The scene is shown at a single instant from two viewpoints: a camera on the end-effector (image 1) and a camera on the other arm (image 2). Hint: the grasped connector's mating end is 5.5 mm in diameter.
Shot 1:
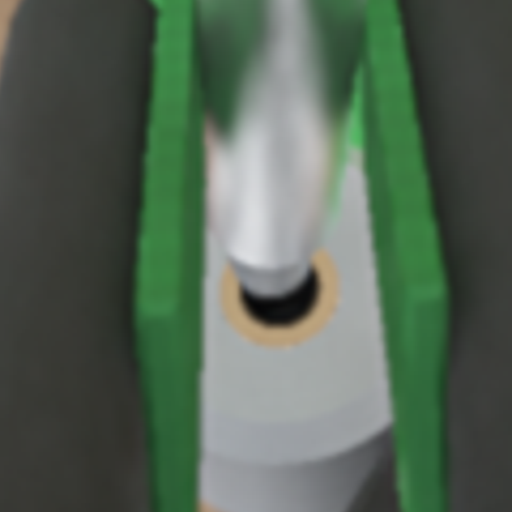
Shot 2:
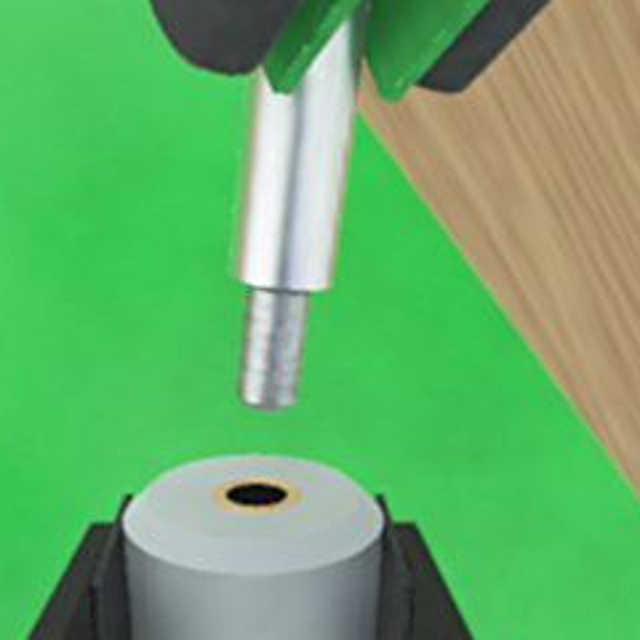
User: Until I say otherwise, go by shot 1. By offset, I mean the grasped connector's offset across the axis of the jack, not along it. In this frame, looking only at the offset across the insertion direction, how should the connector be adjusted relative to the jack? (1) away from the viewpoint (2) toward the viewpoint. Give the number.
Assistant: 1

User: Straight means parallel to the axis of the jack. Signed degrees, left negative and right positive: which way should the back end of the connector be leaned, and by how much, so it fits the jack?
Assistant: -5°

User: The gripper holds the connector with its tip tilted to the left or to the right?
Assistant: The tip is tilted to the left.

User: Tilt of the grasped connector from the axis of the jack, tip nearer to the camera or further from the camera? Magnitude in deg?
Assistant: further, 4 degrees

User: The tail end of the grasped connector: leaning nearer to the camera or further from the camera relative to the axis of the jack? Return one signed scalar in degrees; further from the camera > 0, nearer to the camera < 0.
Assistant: -4
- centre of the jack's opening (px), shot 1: x=279, y=289
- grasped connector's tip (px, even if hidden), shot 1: x=269, y=258
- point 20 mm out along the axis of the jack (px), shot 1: x=254, y=174
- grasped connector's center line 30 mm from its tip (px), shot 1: x=278, y=81
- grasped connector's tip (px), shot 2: x=265, y=404
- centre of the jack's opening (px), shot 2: x=256, y=495
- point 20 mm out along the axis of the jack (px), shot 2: x=255, y=276
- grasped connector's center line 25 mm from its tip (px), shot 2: x=301, y=93
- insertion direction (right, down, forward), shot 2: [0.00, 0.90, 0.44]
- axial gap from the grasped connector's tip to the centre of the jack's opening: 9 mm
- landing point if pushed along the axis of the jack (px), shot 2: x=265, y=499
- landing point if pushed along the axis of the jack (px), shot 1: x=280, y=307

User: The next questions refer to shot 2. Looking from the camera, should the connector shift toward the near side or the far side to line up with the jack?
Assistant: Far side

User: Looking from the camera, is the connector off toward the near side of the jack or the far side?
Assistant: Near side
